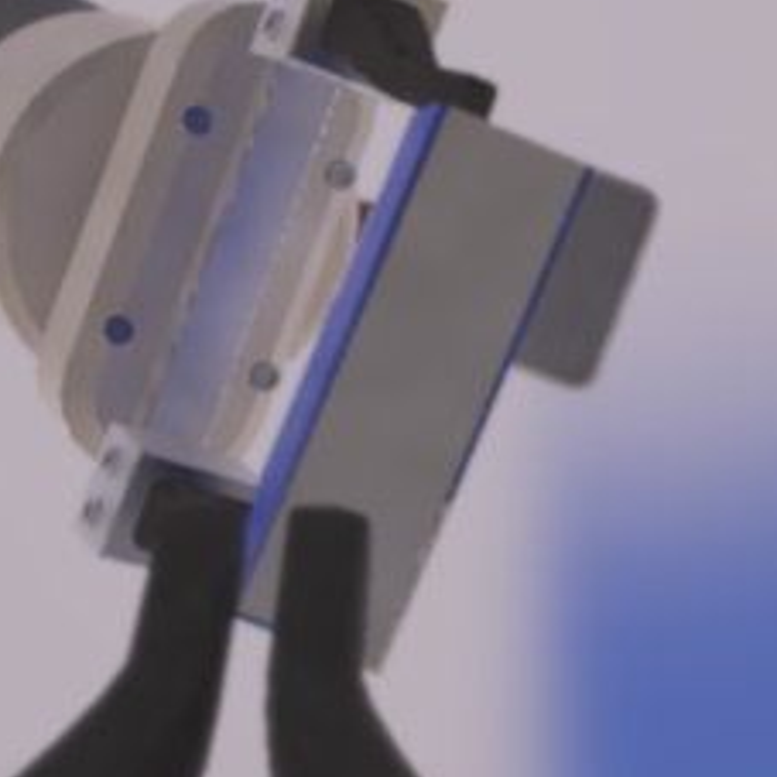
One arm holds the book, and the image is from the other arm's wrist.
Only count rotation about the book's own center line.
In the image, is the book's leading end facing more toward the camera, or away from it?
Toward

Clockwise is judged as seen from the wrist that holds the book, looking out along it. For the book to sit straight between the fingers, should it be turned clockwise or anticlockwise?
Clockwise

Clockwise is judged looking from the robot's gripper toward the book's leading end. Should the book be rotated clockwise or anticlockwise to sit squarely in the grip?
Clockwise
